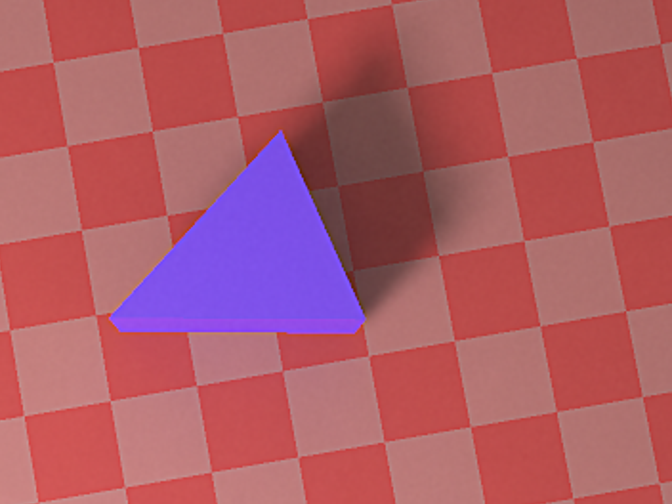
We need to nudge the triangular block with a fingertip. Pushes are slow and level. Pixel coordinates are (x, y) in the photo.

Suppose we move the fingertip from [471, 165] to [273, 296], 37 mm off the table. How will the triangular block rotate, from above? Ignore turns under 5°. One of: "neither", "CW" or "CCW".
CW
